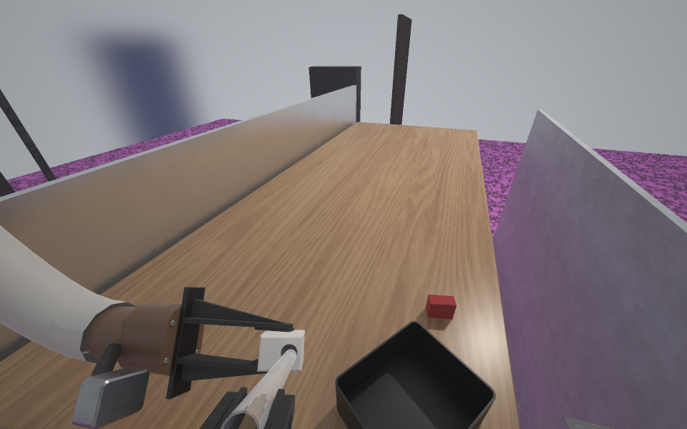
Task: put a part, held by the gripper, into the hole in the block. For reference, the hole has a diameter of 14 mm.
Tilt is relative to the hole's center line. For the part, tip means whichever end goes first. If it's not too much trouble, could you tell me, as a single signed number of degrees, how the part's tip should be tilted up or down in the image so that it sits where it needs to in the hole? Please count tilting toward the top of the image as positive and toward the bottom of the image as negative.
+7°
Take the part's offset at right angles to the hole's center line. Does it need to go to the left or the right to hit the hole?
left
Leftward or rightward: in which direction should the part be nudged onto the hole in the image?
Leftward
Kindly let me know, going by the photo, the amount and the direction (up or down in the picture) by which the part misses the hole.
Down, 2 mm
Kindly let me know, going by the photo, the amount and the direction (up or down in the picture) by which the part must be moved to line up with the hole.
Up, 2 mm
